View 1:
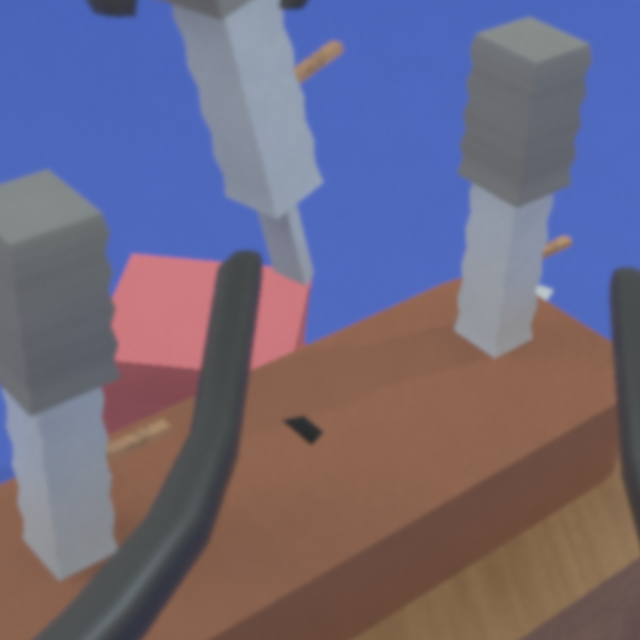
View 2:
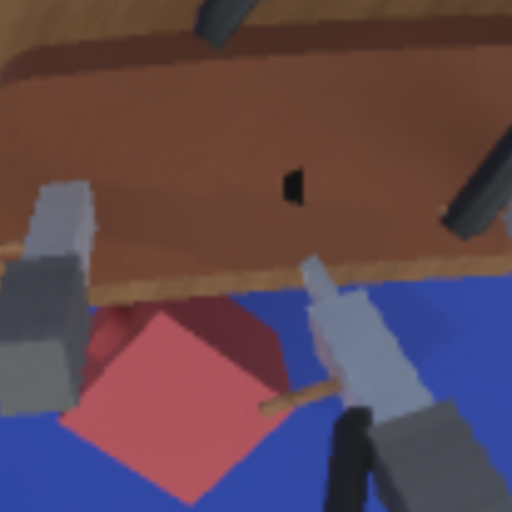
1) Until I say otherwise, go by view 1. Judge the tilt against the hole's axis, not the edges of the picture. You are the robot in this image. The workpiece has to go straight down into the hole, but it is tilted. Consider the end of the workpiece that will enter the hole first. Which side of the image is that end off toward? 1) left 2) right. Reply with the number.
2
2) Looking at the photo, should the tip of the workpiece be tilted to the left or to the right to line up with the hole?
To the left.
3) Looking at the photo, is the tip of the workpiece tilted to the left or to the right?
To the right.
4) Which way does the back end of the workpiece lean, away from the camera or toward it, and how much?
Toward the camera, 6 degrees.
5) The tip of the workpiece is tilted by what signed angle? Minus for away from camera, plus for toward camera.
-6°
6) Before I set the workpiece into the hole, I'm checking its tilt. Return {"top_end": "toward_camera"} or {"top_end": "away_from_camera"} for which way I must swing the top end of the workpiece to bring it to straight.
{"top_end": "away_from_camera"}
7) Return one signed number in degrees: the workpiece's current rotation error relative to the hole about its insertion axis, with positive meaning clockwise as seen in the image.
-8
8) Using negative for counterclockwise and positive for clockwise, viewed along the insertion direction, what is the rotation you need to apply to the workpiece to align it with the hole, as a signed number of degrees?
+8°
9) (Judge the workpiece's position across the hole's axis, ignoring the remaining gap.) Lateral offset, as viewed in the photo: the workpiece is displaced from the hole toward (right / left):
Left
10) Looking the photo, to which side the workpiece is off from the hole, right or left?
Left
